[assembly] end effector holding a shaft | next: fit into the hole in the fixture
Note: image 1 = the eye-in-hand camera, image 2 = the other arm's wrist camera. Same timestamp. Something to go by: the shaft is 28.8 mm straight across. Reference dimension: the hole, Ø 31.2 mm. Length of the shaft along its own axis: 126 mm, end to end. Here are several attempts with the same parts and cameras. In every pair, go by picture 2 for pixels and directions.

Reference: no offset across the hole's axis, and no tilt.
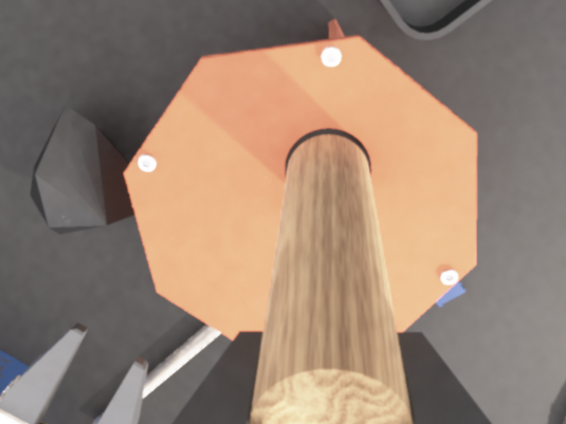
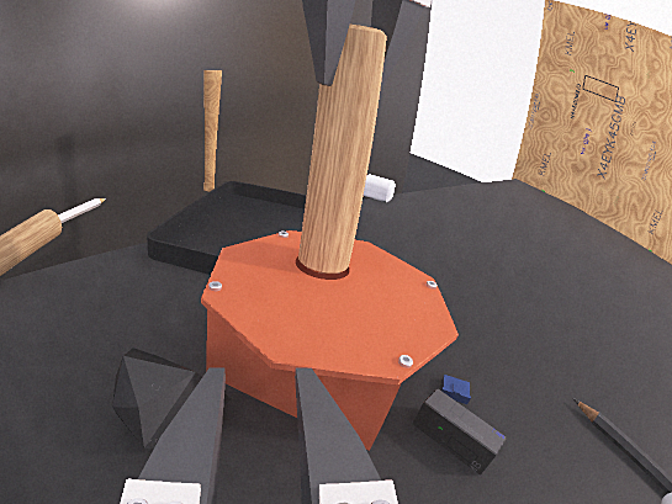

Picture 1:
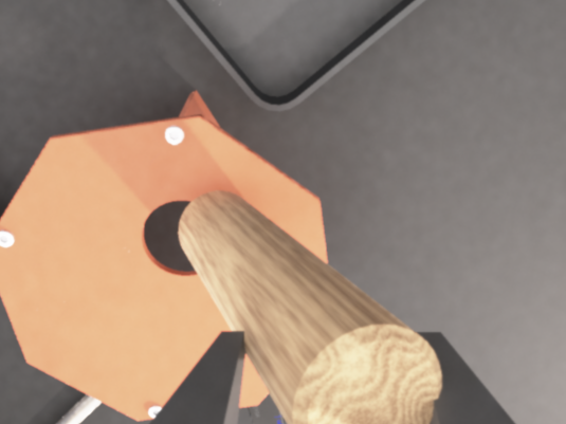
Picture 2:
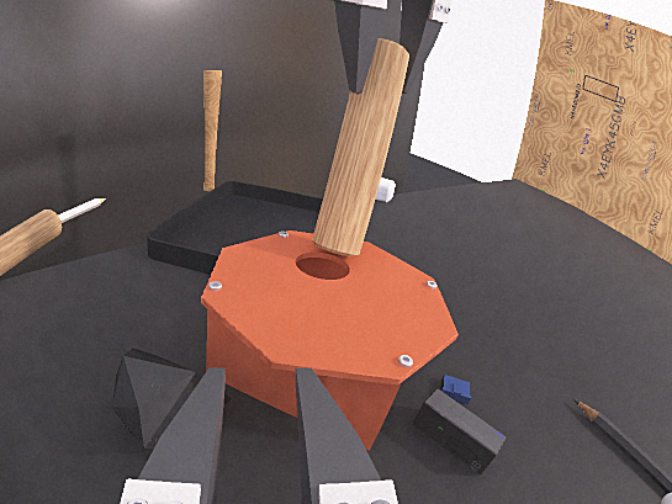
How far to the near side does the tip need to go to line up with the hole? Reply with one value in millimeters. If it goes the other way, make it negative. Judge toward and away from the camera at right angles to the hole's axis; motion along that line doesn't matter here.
13.4
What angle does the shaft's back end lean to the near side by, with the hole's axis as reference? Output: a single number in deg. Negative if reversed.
-18
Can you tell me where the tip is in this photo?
[334, 250]
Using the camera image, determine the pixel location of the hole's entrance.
[322, 265]

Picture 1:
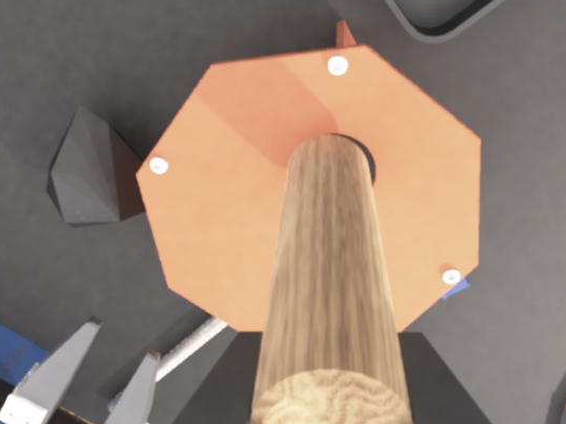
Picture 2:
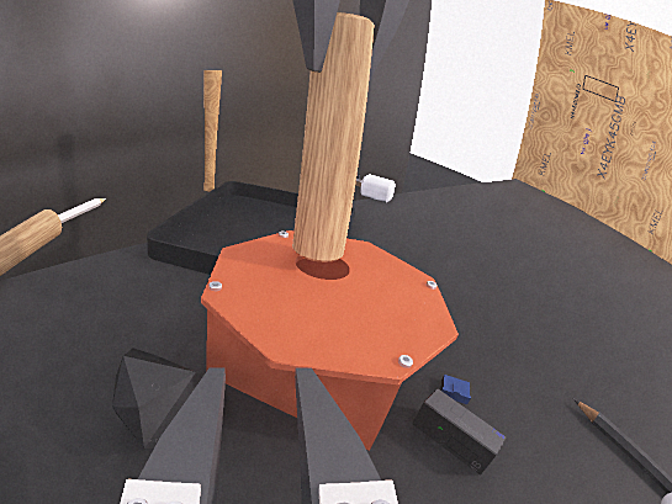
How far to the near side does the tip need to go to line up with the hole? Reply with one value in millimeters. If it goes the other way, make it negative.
1.2
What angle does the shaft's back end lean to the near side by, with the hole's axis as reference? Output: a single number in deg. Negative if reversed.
-3
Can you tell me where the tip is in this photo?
[317, 252]
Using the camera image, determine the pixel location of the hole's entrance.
[322, 265]

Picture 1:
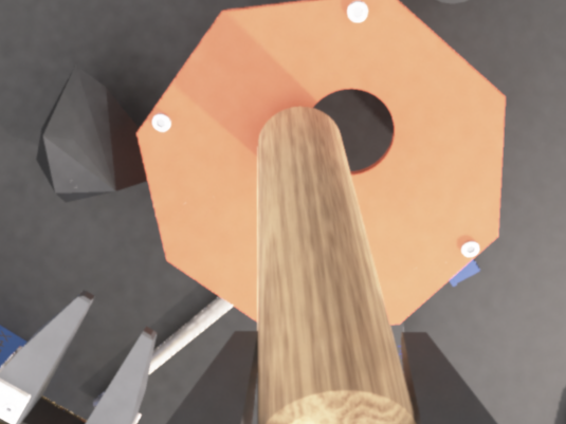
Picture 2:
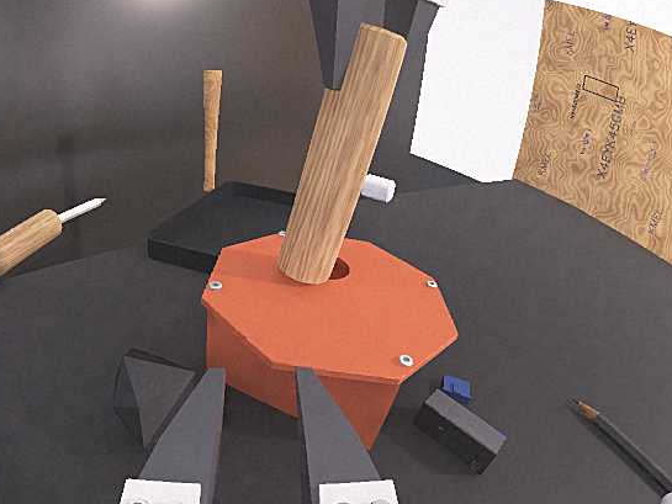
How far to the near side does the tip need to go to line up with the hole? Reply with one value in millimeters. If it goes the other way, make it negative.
-14.1
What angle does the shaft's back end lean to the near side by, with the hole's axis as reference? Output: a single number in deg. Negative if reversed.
1
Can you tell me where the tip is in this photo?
[302, 270]
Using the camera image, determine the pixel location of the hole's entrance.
[322, 265]

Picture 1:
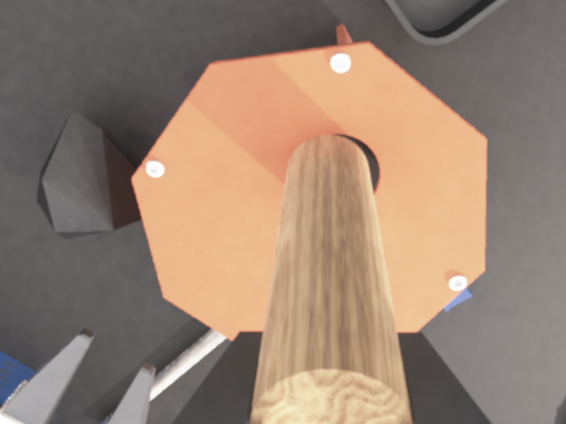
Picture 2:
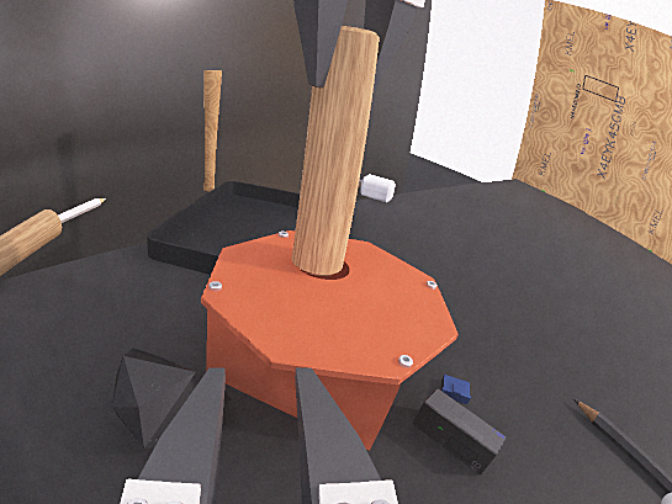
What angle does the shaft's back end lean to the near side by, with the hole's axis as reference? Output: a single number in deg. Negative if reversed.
0
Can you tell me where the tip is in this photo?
[316, 264]
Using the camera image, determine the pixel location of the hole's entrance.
[322, 265]

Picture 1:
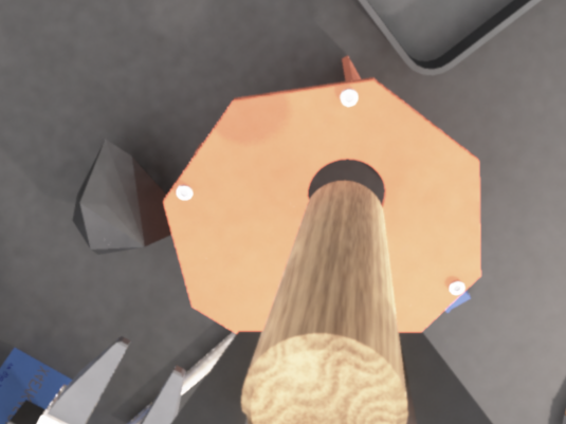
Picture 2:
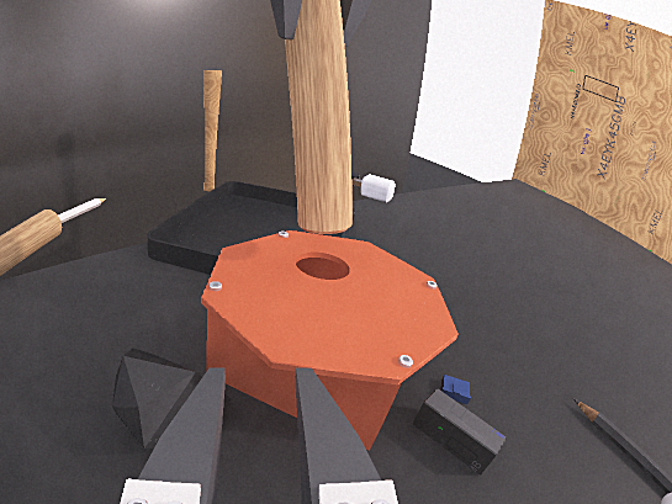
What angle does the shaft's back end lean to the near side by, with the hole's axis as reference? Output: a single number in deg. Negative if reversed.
-5
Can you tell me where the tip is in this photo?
[325, 226]
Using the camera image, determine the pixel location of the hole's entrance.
[322, 265]
